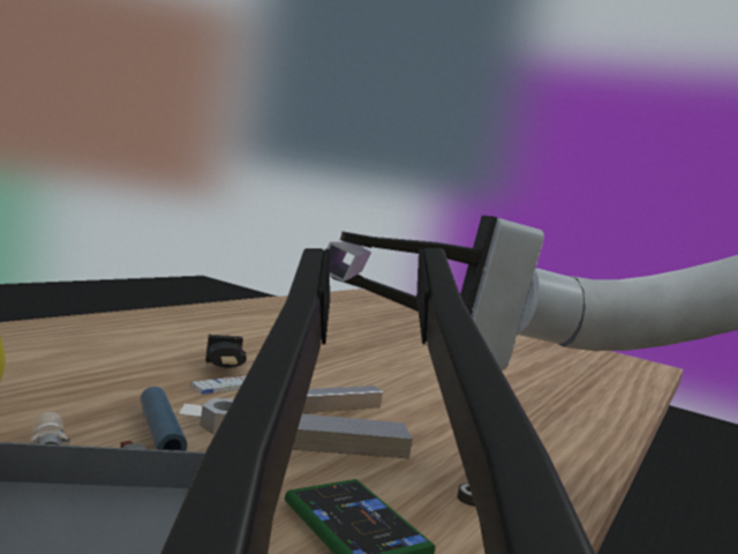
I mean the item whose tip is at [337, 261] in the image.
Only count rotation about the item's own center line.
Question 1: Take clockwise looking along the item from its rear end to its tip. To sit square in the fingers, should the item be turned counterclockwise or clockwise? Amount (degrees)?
clockwise, 12 deg
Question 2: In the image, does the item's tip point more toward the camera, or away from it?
toward
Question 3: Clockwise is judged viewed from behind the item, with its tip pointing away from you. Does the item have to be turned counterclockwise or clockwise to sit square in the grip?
clockwise
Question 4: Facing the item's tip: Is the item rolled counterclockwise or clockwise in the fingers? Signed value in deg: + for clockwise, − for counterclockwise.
12
